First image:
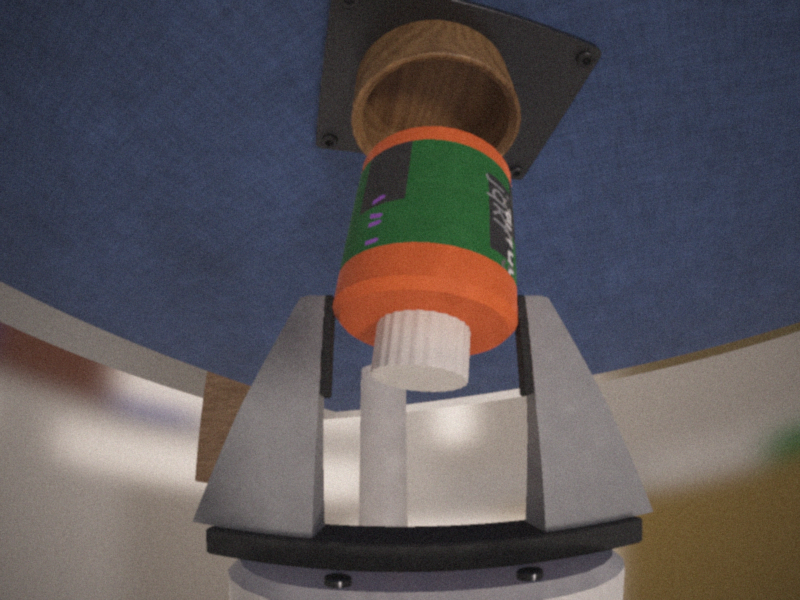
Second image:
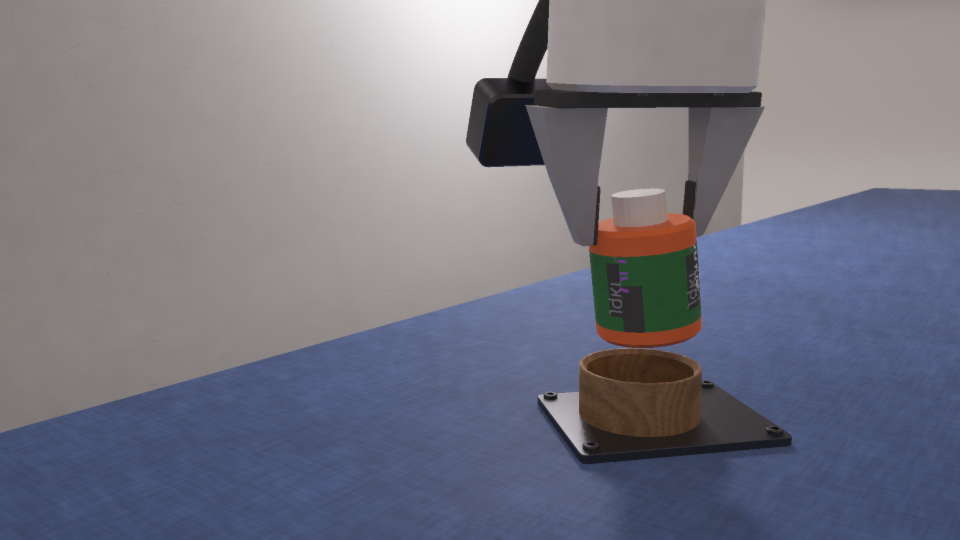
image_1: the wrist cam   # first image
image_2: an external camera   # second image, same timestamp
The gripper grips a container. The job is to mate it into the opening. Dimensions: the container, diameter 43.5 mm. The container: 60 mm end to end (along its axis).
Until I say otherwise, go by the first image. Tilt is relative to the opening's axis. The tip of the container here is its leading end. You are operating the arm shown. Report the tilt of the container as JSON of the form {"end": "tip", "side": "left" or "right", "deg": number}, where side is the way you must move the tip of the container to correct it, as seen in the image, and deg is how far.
{"end": "tip", "side": "left", "deg": 6}
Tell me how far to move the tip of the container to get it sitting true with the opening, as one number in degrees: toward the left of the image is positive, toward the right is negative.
6°
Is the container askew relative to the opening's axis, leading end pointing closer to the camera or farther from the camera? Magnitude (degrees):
Farther, 1°
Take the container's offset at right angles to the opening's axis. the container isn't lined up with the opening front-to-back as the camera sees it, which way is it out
back, away from the camera
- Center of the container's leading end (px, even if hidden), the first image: (436, 179)
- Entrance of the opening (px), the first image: (437, 126)
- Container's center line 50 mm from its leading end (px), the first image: (422, 339)
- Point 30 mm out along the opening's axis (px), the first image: (444, 198)
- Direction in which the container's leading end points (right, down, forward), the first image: [0.11, -0.89, 0.44]
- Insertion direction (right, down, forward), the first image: [0.00, -0.90, 0.45]
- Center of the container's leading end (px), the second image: (648, 332)
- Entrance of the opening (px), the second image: (639, 364)
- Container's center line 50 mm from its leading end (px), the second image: (639, 216)
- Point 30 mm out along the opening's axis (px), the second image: (641, 297)
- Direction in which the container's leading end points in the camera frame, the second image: [0.12, 0.97, 0.21]
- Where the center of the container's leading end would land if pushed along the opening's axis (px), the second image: (647, 369)
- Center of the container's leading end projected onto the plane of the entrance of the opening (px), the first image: (433, 143)
